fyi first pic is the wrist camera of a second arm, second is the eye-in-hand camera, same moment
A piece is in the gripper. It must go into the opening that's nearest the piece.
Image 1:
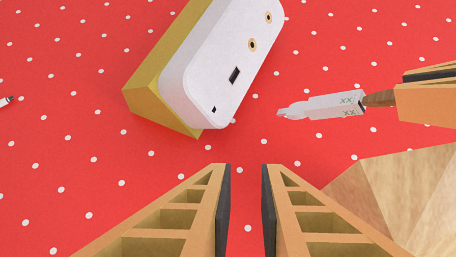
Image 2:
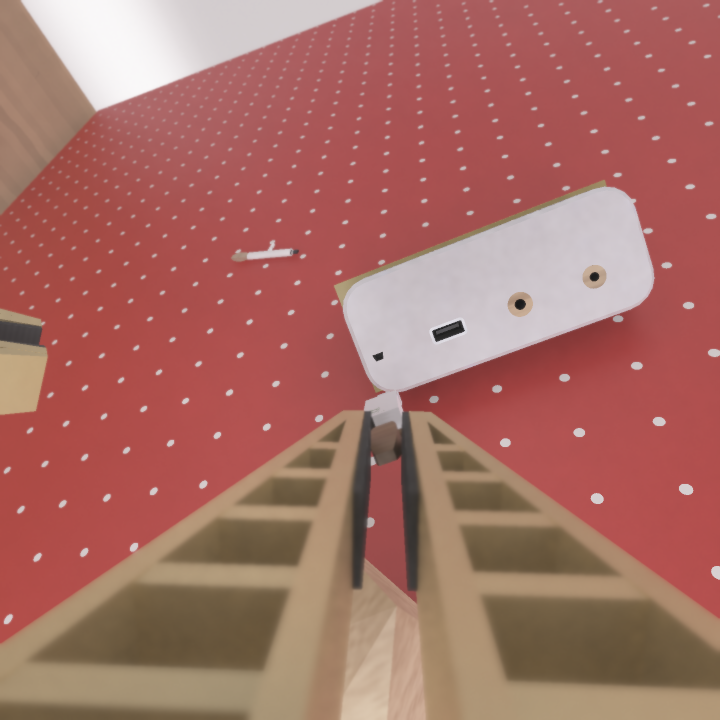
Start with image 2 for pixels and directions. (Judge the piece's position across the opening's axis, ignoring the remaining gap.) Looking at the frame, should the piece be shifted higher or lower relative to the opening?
Higher
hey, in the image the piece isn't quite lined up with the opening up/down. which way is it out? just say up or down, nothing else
down
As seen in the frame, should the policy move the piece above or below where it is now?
Above
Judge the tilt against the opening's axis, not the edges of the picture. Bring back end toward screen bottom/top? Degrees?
Toward screen bottom, 5°
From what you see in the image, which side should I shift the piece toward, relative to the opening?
The left
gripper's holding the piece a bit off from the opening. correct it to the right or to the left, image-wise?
to the left
